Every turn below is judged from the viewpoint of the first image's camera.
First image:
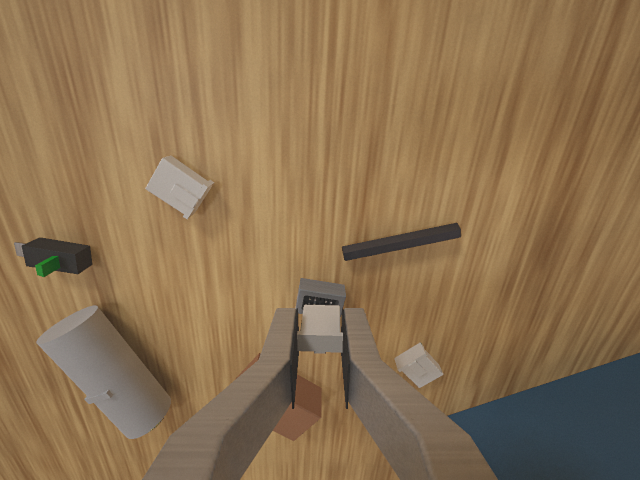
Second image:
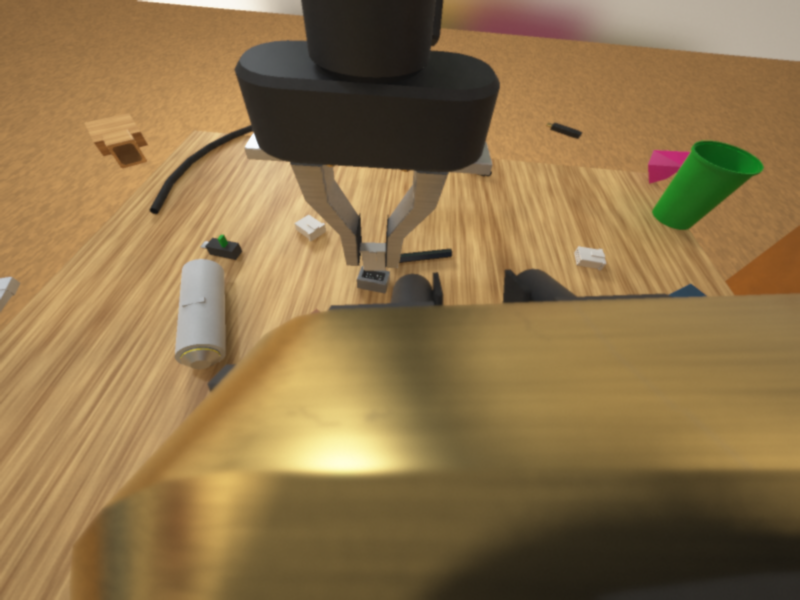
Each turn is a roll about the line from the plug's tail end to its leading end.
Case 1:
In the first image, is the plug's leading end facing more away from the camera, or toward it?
Away
